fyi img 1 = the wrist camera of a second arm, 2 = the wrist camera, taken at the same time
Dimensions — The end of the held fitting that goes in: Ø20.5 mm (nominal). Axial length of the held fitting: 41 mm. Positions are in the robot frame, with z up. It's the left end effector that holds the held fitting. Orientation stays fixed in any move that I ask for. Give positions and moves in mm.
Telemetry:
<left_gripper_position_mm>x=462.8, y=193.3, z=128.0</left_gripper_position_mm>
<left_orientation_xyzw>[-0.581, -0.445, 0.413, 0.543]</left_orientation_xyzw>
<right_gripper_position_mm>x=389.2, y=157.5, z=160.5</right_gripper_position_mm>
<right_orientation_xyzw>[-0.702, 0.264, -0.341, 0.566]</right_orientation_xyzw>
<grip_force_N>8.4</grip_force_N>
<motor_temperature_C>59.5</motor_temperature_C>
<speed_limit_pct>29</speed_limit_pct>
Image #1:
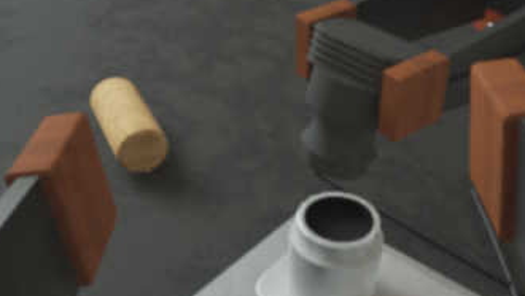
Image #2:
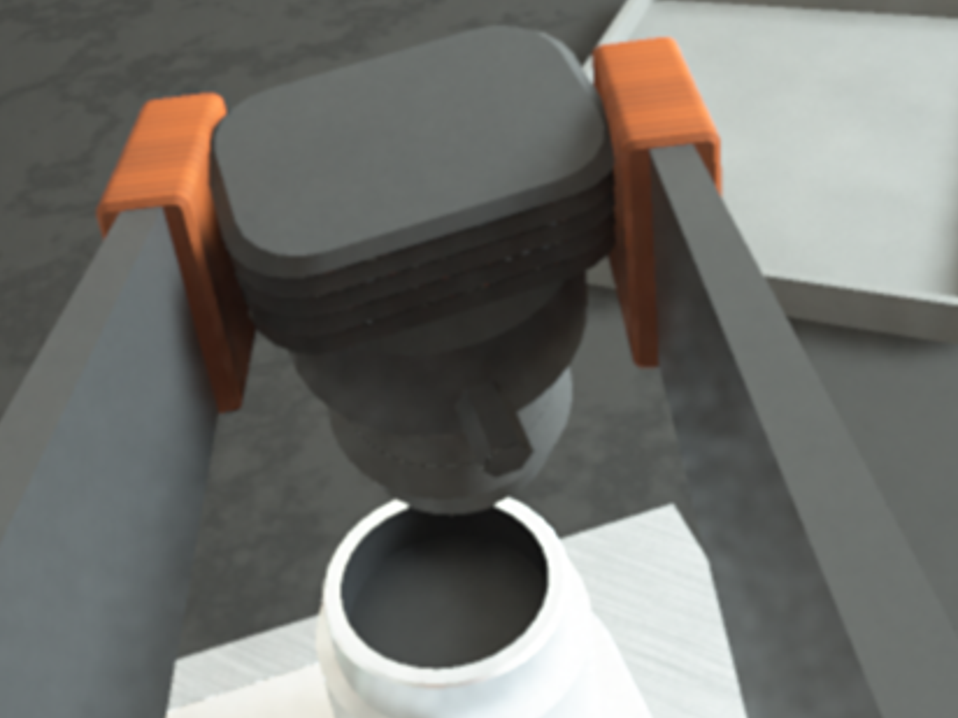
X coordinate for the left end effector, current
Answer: 462.8

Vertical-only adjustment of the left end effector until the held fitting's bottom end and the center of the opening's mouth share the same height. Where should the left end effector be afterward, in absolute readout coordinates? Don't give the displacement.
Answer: x=462.8, y=193.3, z=107.3

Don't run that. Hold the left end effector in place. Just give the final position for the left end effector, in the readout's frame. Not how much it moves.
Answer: x=462.8, y=193.3, z=128.0
